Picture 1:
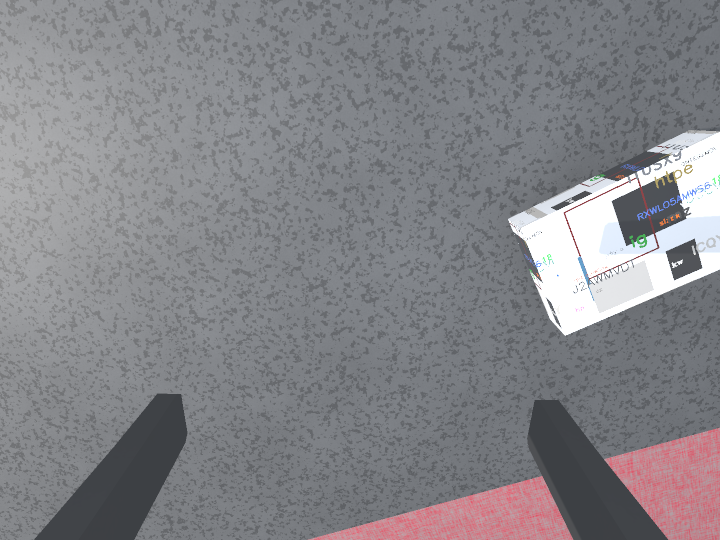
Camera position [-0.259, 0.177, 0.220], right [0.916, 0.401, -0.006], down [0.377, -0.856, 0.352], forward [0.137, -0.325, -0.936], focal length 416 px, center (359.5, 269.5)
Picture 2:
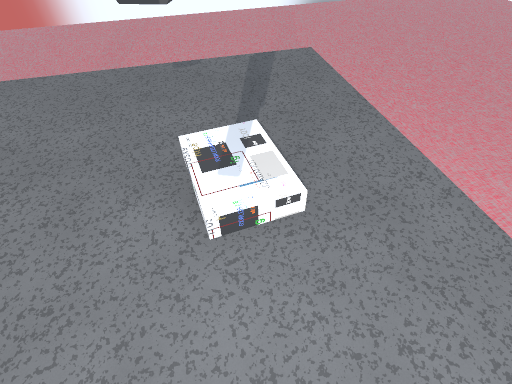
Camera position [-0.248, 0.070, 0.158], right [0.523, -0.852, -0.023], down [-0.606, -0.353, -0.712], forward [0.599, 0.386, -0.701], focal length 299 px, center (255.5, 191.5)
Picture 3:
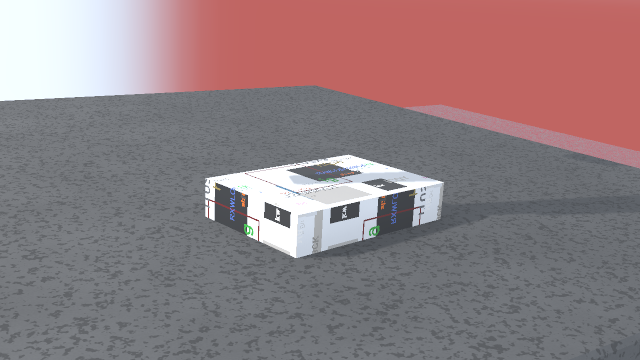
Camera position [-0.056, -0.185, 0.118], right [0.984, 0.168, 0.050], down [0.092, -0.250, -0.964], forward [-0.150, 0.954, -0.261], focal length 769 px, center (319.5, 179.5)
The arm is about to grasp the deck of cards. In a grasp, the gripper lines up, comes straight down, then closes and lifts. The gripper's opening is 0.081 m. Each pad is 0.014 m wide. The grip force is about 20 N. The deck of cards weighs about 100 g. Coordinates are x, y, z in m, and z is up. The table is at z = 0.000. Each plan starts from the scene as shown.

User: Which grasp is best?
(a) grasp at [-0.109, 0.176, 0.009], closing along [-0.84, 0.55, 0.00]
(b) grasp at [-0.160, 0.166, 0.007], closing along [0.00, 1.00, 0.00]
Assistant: (a)

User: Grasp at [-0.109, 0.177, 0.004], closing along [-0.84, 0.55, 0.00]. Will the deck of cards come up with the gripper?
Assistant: Yes

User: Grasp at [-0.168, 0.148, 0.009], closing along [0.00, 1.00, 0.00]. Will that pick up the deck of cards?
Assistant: No

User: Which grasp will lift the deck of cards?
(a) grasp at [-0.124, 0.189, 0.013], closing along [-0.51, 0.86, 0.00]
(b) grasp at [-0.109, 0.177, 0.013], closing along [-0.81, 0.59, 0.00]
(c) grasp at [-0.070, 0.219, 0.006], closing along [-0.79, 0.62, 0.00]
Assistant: (b)
